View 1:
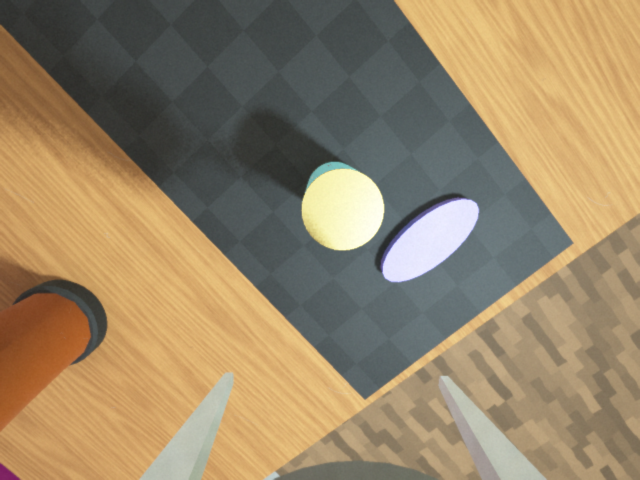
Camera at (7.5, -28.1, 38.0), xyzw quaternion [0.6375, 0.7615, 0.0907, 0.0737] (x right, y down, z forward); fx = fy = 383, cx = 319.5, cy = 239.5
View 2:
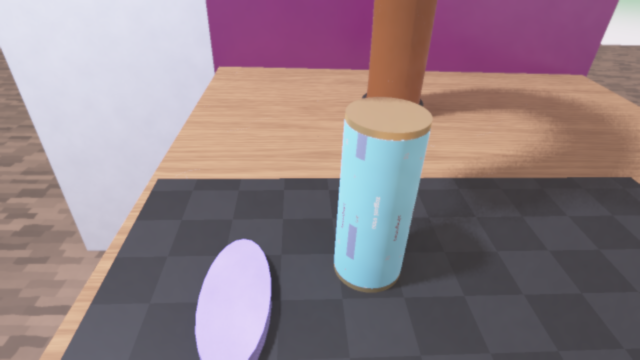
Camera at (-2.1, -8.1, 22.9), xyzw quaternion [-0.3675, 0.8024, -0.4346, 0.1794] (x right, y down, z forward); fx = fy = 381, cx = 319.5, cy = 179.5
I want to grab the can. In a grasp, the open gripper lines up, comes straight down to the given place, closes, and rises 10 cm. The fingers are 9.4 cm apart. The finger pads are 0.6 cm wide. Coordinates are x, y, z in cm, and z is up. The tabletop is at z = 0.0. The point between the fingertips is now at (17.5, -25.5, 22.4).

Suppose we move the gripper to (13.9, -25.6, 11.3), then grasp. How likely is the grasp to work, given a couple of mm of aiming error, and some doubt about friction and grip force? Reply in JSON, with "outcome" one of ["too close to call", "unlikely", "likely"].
{"outcome": "unlikely"}
